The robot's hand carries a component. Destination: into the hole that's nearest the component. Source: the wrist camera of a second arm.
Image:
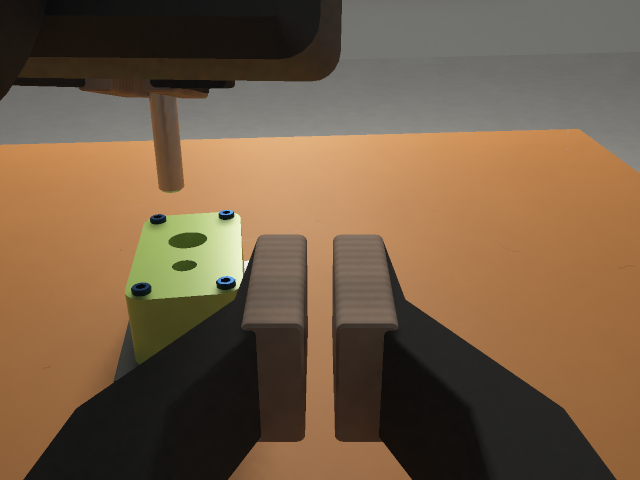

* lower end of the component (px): (171, 189)
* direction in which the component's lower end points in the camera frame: [0.00, 0.91, 0.42]
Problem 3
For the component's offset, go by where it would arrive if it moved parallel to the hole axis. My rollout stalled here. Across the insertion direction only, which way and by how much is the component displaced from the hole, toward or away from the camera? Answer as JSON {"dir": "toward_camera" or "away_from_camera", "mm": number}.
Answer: {"dir": "toward_camera", "mm": 2.0}
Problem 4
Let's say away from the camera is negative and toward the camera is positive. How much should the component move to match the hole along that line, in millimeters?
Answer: -2.0 mm
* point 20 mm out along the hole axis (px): (178, 211)
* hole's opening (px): (184, 265)
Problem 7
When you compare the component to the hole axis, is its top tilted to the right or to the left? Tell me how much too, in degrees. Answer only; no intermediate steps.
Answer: 1 degree right
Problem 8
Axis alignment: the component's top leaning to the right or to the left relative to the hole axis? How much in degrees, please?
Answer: 1 degree right
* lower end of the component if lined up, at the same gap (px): (175, 186)
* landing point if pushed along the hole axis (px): (181, 268)
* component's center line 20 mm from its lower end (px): (165, 129)
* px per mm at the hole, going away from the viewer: 1.3
